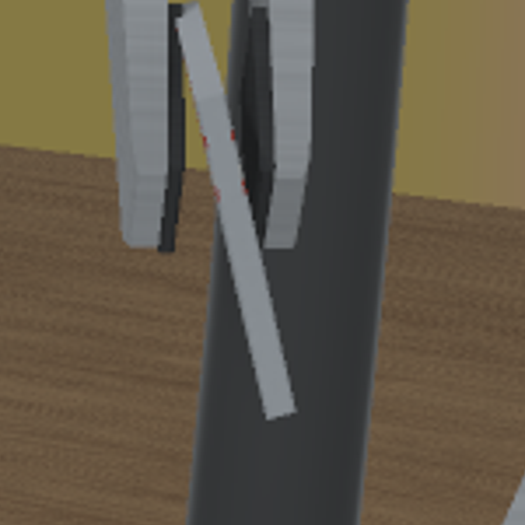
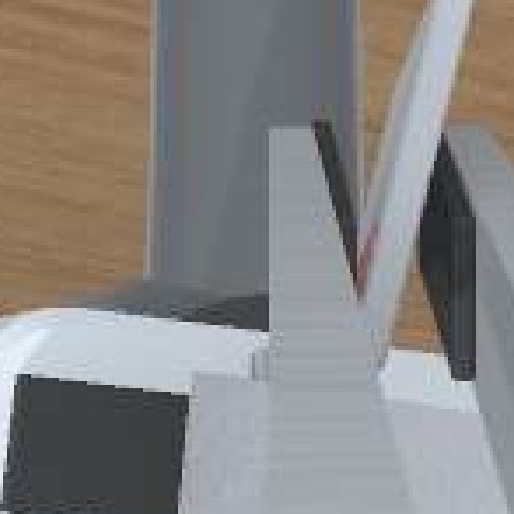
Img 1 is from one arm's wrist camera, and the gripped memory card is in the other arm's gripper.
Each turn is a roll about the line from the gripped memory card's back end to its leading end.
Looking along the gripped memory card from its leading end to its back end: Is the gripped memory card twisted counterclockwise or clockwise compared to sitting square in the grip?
Counterclockwise
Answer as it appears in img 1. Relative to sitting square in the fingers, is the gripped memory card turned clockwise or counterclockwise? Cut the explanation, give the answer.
Counterclockwise
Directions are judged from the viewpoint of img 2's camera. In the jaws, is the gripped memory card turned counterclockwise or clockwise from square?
Clockwise
